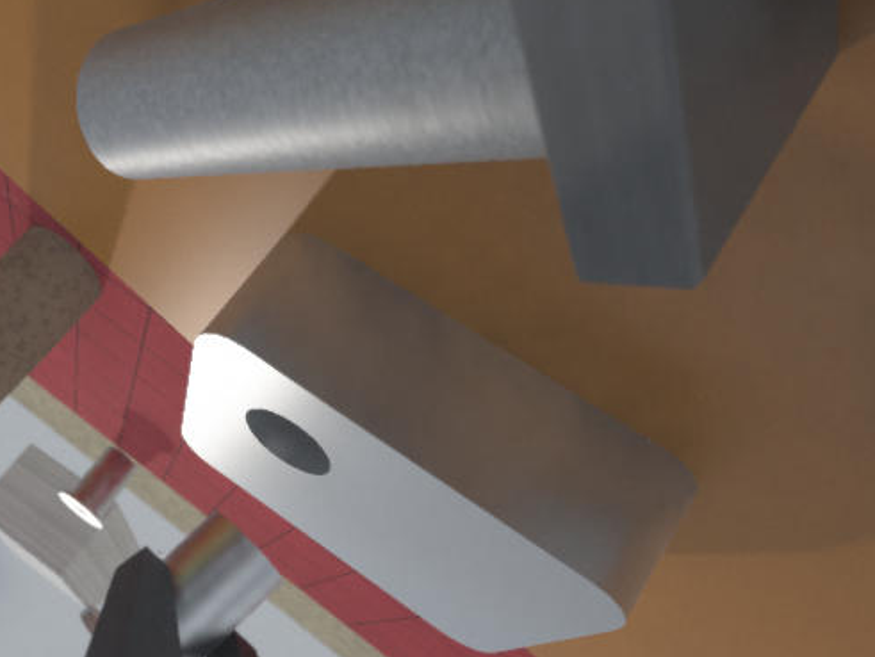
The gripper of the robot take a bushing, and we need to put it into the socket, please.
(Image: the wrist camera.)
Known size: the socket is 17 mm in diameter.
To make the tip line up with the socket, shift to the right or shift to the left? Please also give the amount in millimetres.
5.1 mm left
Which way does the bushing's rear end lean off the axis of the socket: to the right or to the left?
left
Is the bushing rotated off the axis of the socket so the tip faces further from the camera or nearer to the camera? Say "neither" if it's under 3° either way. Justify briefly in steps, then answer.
Tip at (248, 546)
10 mm back along its center line: (203, 588)
If it were straight, that would be at (211, 595)
The difference has a component of 1.5 px further from the camera
At about 1.07 px/mm, that's 1.5 / 1.07 = 1.4 mm
Its rear end leans asin(1.4 / 10) = 8° that way, so its tip points nearer to the camera
=> nearer
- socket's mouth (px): (286, 442)
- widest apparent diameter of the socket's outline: 102 px
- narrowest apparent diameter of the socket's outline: 37 px
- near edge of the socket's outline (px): (297, 425)
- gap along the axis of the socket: 18.3 mm
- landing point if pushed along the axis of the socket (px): (310, 461)
